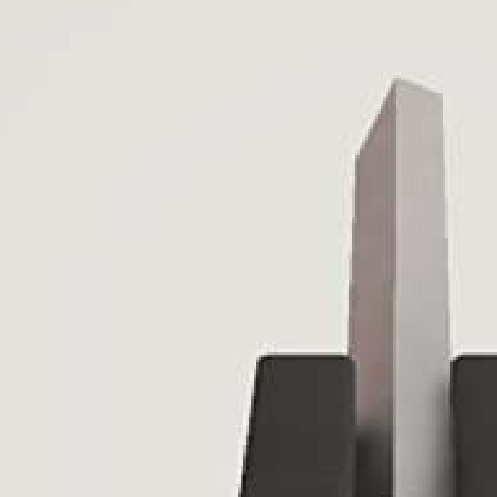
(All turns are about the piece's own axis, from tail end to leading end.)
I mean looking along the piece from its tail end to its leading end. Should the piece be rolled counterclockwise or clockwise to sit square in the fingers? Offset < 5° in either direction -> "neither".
Counterclockwise
